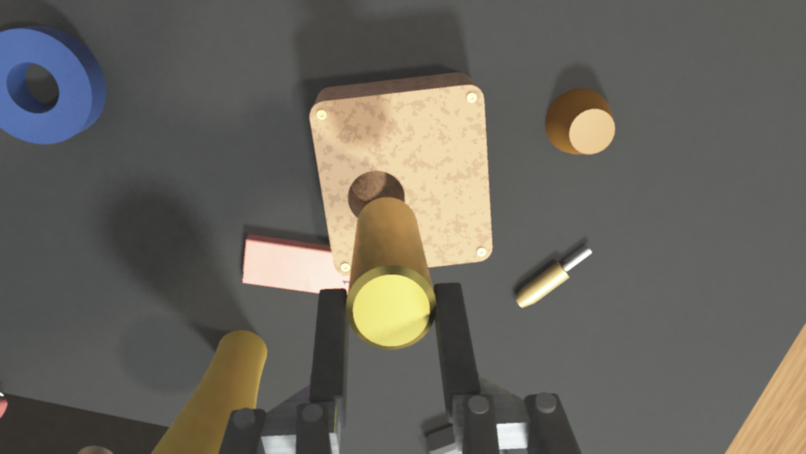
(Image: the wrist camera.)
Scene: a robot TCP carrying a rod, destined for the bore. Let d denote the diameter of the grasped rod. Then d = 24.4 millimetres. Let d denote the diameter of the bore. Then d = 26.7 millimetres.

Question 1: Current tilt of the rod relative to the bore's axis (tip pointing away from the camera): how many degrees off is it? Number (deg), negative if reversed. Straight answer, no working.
7

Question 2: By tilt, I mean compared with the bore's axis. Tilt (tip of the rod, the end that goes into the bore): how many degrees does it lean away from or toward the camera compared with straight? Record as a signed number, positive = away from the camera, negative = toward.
7°

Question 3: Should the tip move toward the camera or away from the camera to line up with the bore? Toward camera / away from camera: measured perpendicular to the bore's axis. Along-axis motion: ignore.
Away

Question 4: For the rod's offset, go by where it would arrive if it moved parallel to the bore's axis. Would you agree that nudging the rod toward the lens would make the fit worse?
Yes

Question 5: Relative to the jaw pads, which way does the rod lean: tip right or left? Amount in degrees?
0°

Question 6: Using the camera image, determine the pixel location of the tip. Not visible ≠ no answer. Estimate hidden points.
(387, 225)

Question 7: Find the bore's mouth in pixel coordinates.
(376, 198)

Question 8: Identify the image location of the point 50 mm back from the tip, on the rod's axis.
(389, 266)

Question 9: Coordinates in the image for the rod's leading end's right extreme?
(412, 225)

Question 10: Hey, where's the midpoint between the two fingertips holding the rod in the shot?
(390, 300)

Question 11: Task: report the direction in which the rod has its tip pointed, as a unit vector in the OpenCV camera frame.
[-0.04, -0.26, 0.97]

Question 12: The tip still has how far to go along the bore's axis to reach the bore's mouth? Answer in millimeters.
40.3 mm

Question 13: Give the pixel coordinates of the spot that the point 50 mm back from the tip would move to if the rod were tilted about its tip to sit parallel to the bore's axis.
(389, 283)

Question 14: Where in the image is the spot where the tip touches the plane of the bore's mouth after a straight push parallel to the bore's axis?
(385, 192)
